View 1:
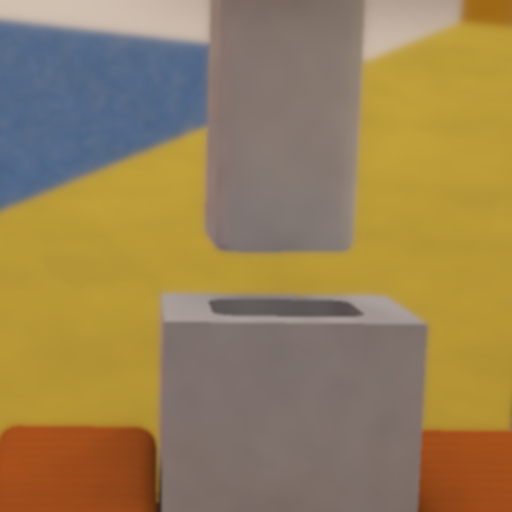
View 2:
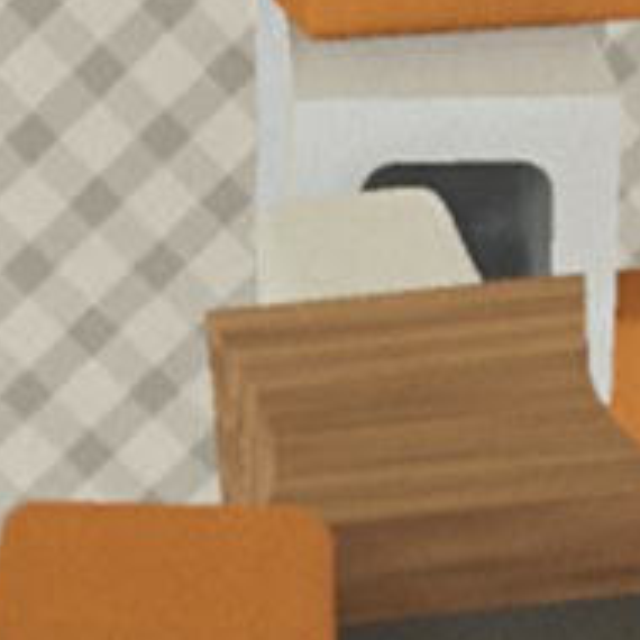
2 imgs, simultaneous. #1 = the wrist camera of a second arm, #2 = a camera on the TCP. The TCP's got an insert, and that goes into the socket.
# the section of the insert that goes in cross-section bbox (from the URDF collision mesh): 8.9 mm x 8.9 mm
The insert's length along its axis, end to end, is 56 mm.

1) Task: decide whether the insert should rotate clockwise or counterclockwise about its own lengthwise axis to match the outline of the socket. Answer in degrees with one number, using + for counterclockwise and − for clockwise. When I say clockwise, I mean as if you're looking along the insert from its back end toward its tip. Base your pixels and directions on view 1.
-4
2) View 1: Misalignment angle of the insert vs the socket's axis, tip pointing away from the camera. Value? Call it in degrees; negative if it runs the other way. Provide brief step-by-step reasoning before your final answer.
If it were straight, the insert would be seen about 86° from end-on
It's seen about 82° from end-on
Its back end leans 86 - 82 = 4° toward the camera, so its tip points away from the camera
Answer: +4
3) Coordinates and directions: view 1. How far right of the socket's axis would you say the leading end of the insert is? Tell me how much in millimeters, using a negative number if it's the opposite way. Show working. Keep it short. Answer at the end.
Tip at (276, 242), socket at (283, 307)
Gap along the axis ≈ 3.7 mm
Pushed straight in, it lands at (274, 298)
Its miss has a component of 9.1 px left
Scale that way ≈ 15.54 px/mm
Offset = 9.1 / 15.54 = 0.6 mm
Answer: -0.6
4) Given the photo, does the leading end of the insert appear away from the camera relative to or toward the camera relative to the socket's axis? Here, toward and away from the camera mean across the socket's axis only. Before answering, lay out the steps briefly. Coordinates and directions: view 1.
View 1: tip at (276, 242), socket at (283, 307)
View 2: tip at (353, 283), socket at (456, 254)
Let g be the gap along the axis, d the offset away from view 1's camera, and s the offset to the right in view 1
s ≈ -0.6 mm
In view 1 it looks 4.2 mm out along the axis: 0.99 g + 0.11 d = 4.2
In view 2 it looks -4.9 mm across the axis (right is positive): -0.94 d + 0.33 s = -4.9
Solving: g = 3.7 mm, d = 5.0 mm
Answer: away
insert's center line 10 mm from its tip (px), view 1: (282, 86)
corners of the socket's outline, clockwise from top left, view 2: (359, 162), (555, 159), (550, 344), (358, 347)
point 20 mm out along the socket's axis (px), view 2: (492, 404)
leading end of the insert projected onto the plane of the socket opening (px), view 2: (349, 258)
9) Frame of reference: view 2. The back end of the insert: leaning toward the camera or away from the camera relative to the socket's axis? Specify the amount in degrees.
1 deg away
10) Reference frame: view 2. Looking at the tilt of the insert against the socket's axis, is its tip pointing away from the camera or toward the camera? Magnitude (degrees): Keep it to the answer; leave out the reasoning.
1 deg toward
